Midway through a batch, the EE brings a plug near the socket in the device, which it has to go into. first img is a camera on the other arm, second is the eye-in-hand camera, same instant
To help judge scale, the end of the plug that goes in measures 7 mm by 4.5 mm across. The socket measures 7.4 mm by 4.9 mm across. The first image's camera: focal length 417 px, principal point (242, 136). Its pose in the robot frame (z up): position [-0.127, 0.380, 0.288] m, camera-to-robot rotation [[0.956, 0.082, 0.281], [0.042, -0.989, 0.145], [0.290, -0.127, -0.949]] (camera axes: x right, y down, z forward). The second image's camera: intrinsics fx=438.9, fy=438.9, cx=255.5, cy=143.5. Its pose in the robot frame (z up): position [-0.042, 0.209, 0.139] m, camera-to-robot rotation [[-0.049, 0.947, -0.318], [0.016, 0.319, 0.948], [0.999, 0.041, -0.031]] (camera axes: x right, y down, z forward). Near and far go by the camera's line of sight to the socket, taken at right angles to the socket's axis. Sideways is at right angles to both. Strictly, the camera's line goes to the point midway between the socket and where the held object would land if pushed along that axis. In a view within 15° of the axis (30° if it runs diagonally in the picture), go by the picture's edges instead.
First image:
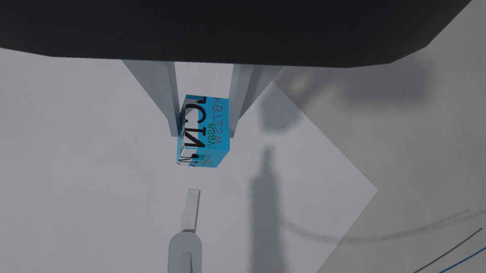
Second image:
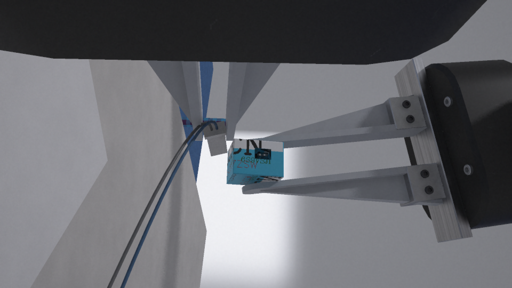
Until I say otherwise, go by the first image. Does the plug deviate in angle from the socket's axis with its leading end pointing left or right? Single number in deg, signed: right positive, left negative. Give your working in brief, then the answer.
Leading end at (194, 189)
10 mm back along its center line: (191, 214)
If it were straight, that would be at (193, 213)
The difference has a component of 2.5 px left
At about 2.5 px/mm, that's 2.5 / 2.5 = 1.0 mm
Its tail end leans asin(1.0 / 10) = 6° that way, so its leading end points right
=> +6
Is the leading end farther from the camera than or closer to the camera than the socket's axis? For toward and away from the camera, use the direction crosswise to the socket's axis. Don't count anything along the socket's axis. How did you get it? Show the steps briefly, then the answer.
The first image: leading end at (194, 189), socket at (197, 157)
The second image: leading end at (218, 150), socket at (262, 153)
Let g be the gap along the axis, d the offset away from the first image's camera, and s the offset to the right in the first image
s ≈ -1.0 mm
In the first image it looks 13.2 mm out along the axis: 0.95 g + 0.3 d = 13.2
In the second image it looks -9.8 mm out along the axis: 0.35 g - 0.64 d - 0.69 s = -9.8
Solving: g = 7.4 mm, d = 20.5 mm
=> farther
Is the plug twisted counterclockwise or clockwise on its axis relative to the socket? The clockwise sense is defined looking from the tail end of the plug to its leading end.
counterclockwise
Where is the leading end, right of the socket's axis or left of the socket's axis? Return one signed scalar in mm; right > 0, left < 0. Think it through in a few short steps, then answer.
Leading end at (194, 189), socket at (197, 157)
Gap along the axis ≈ 7.4 mm
Pushed straight in, it lands at (194, 171)
Its miss has a component of 2.7 px left
Scale that way ≈ 2.57 px/mm
Offset = 2.7 / 2.57 = 1.1 mm
=> -1.1
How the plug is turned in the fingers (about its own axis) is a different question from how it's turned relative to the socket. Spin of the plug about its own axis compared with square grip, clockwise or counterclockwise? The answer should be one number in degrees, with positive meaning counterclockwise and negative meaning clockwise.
+12
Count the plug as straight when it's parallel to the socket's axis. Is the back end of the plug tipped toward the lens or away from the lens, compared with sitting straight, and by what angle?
Away from the lens, 10°
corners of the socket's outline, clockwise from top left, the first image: (192, 153), (206, 154), (202, 160), (189, 159)
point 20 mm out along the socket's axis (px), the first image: (196, 211)
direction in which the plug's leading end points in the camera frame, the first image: [0.10, -0.98, 0.19]
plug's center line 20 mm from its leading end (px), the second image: (214, 130)
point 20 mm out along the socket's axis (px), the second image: (273, 139)
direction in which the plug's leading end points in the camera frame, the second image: [-0.01, 0.38, 0.92]
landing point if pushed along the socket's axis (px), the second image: (216, 155)
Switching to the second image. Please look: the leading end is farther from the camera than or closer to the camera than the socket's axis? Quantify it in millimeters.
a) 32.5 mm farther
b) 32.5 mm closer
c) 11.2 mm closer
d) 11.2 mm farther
c
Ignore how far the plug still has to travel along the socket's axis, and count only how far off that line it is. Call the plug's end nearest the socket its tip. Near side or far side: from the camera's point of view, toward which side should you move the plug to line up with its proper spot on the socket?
Far side
